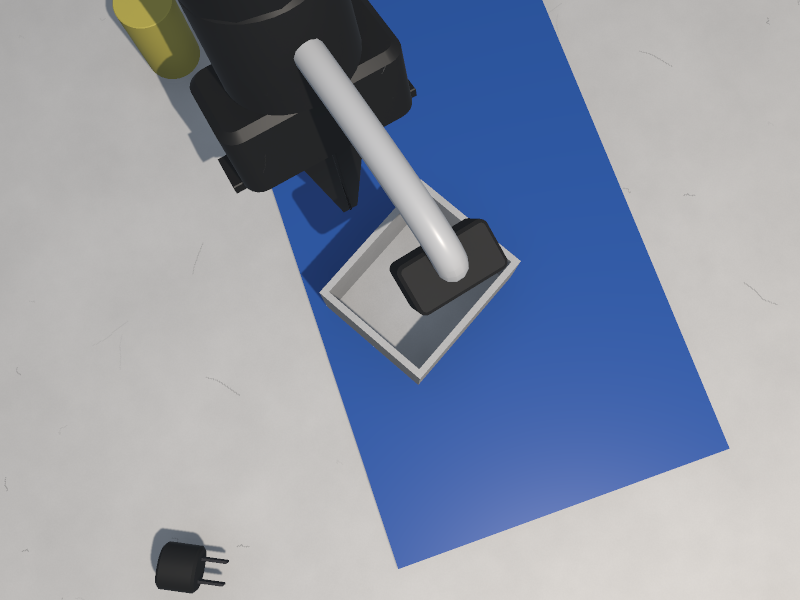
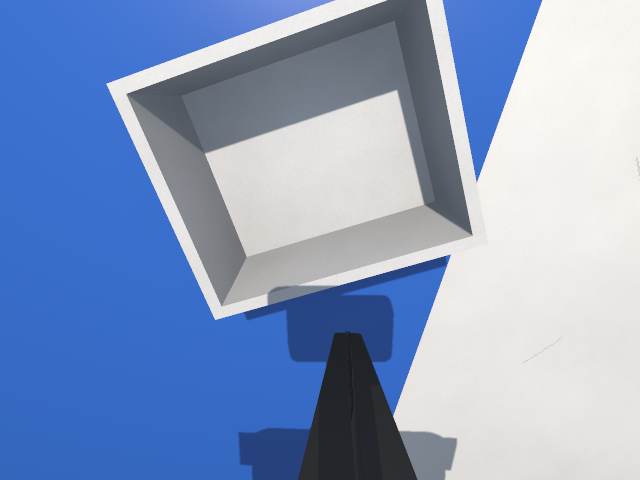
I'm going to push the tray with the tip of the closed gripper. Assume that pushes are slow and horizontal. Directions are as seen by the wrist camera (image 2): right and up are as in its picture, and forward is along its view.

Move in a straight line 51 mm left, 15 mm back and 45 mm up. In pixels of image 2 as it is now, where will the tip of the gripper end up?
(189, 209)

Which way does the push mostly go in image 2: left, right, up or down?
left

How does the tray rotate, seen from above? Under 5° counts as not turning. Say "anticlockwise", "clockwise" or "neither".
clockwise

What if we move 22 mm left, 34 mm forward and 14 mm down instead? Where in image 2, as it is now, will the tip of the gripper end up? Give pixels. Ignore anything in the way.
(291, 351)

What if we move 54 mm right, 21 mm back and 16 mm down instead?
(528, 408)
